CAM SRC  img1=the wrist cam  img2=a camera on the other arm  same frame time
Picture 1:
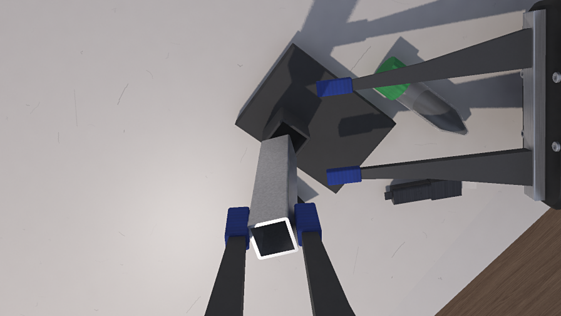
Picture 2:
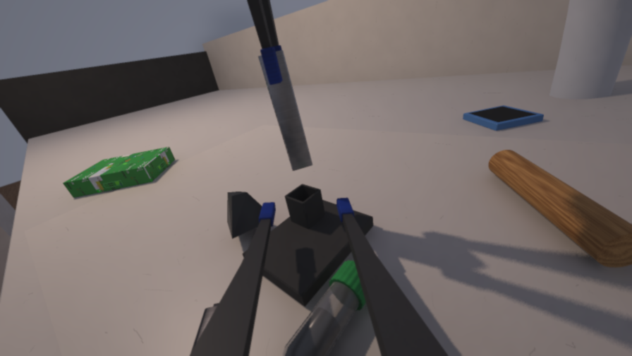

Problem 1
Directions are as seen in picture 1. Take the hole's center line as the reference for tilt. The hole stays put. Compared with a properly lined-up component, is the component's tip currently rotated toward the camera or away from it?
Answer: The tip is rotated 4° toward the camera.

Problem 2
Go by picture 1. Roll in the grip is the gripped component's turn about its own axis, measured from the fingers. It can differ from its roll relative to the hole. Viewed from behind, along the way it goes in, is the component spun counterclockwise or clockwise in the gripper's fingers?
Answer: counterclockwise

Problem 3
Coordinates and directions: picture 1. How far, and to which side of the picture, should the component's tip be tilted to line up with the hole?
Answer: 2° to the left

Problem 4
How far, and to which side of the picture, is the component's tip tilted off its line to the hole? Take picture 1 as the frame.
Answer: 2° to the right

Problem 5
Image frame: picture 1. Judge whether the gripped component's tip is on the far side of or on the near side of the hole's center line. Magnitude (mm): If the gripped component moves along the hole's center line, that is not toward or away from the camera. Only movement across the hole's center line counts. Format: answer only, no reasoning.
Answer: near side, 2.9 mm
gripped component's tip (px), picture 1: [279, 150]
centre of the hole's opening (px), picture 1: [286, 142]
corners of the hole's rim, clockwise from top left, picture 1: [282, 121], [307, 138], [289, 161], [264, 145]
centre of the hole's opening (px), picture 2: [302, 192]
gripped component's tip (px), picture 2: [301, 164]
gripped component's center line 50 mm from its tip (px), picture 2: [281, 94]
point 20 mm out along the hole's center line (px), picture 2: [297, 169]
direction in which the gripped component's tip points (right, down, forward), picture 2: [0.23, 0.89, 0.40]
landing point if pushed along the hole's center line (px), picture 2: [306, 189]
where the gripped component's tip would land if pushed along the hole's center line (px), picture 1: [278, 137]
